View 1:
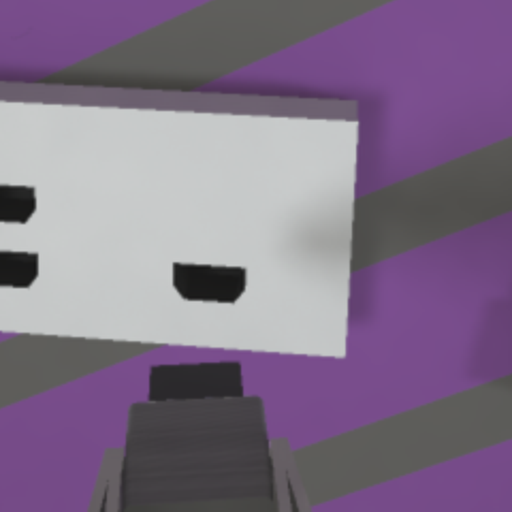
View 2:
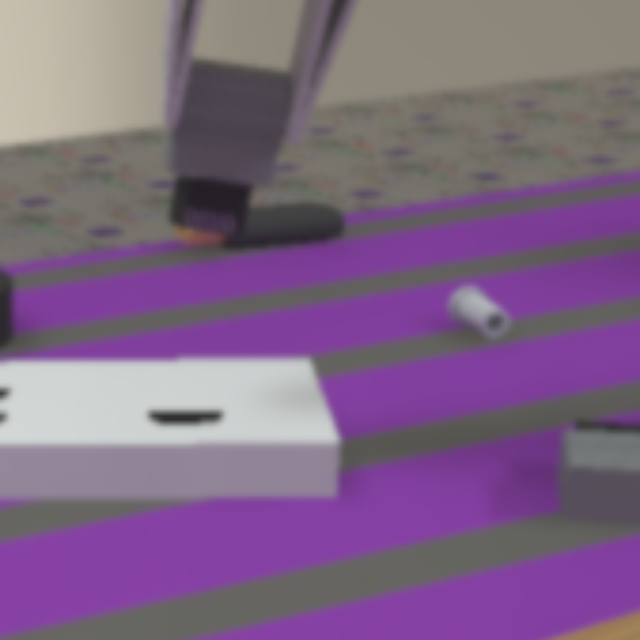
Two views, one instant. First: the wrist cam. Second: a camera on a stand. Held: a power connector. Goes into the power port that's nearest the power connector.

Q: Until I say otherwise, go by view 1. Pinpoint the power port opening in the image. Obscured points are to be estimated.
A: (208, 283)
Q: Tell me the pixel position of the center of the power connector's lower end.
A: (195, 383)
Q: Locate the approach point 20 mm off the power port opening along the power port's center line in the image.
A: (193, 342)
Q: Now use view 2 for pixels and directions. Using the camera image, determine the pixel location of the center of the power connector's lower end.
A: (205, 227)
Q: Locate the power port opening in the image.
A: (185, 417)
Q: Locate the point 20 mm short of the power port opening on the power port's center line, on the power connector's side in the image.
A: (188, 322)
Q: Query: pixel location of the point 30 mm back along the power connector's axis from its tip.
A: (238, 72)
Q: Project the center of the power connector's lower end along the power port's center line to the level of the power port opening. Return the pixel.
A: (199, 409)
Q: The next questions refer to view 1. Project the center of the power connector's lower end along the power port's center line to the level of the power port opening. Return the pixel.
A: (224, 263)
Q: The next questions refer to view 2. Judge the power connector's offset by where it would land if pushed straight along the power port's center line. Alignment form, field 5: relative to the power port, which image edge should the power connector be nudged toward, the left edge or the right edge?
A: Left edge
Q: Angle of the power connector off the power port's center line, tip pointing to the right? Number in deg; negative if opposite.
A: -10
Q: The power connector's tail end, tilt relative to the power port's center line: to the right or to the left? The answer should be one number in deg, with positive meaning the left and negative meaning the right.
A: -10
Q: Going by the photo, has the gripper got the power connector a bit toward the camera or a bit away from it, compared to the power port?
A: A bit away from the camera, 5 mm.
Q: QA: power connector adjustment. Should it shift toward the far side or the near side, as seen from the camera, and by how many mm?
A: Near side, 5 mm
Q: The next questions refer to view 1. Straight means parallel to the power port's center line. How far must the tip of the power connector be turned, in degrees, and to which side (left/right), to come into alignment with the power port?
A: 9 degrees, right
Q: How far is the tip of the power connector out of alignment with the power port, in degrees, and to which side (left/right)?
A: 9 degrees, left
